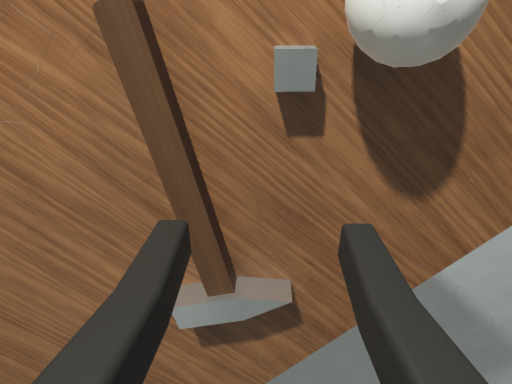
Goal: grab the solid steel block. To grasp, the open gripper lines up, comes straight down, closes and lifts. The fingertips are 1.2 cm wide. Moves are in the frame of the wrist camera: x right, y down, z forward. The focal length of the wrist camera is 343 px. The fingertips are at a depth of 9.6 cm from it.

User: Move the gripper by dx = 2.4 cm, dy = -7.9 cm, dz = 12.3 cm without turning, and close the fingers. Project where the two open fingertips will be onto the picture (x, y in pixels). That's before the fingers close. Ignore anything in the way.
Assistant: [264, 88] and [329, 89]

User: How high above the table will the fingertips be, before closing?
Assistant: 1.2 cm

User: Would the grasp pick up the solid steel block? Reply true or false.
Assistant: true

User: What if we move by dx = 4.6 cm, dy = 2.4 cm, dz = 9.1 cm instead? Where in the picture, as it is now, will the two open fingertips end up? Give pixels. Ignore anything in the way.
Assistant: [306, 260] and [383, 262]
